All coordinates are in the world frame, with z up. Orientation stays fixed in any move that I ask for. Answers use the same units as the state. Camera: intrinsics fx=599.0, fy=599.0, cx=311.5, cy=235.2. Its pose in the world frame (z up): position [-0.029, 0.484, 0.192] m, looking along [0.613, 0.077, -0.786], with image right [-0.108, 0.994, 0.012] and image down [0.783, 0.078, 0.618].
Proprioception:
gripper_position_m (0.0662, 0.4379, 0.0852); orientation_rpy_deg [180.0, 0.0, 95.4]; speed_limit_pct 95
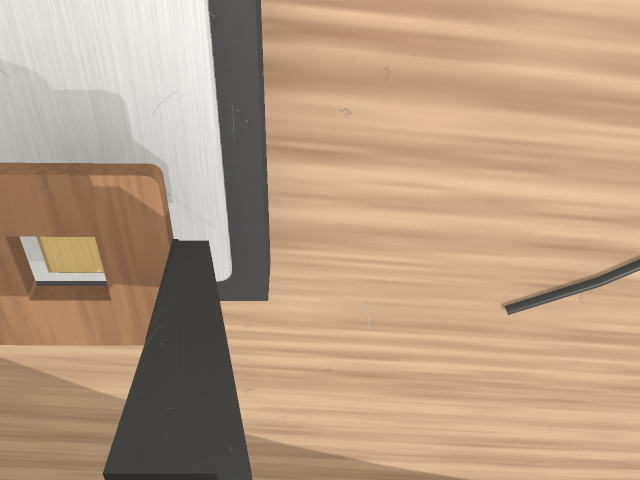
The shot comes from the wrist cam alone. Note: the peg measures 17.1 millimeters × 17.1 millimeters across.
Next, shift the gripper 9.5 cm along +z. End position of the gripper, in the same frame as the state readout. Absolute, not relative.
(0.0662, 0.4379, 0.1802)
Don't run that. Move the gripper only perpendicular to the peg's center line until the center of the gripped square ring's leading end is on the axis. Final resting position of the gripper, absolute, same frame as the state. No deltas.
(0.0660, 0.4386, 0.0852)
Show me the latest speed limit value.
95%
